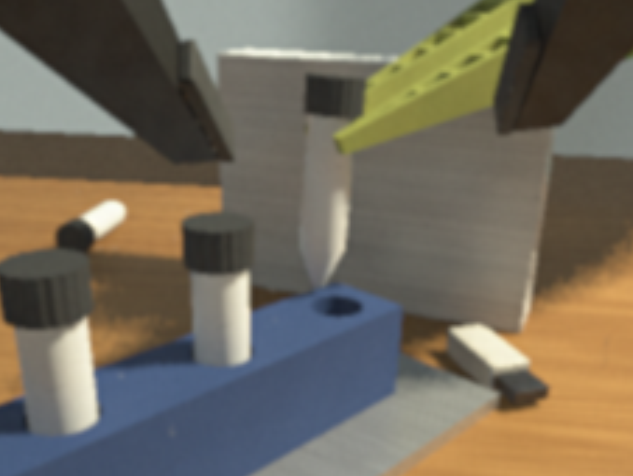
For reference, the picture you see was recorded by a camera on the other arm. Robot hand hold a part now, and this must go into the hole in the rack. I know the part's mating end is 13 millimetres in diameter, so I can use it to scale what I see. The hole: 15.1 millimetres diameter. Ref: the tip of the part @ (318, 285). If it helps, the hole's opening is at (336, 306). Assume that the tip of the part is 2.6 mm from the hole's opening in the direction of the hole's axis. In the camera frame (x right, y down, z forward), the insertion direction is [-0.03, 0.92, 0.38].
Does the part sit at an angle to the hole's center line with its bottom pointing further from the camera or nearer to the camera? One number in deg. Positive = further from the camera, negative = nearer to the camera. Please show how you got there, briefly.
If it were straight, the part would be seen about 68° from end-on
It's seen about 71° from end-on
Its top leans 71 - 68 = 3° further from the camera, so its bottom points nearer to the camera
Final answer: -3
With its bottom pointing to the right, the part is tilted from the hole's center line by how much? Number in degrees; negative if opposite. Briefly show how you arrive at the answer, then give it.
Bottom at (318, 285)
50 mm back along its center line: (333, 108)
If it were straight, that would be at (322, 108)
The difference has a component of 11.3 px to the right
At about 3.78 px/mm, that's 11.3 / 3.78 = 3.0 mm
Its top leans asin(3.0 / 50) = 3° that way, so its bottom points to the left
Final answer: -3
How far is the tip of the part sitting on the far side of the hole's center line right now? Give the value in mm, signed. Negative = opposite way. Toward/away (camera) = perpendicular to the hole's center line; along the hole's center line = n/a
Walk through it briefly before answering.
Bottom at (318, 285), hole at (336, 306)
Gap along the axis ≈ 2.6 mm
Pushed straight in, it lands at (317, 293)
Its miss has a component of 11.9 px further from the camera
Scale that way ≈ 1.35 px/mm
Offset = 11.9 / 1.35 = 8.8 mm
Final answer: 8.8
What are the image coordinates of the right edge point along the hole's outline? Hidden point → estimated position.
(363, 306)
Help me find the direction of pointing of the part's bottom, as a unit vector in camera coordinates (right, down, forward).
[-0.09, 0.94, 0.34]
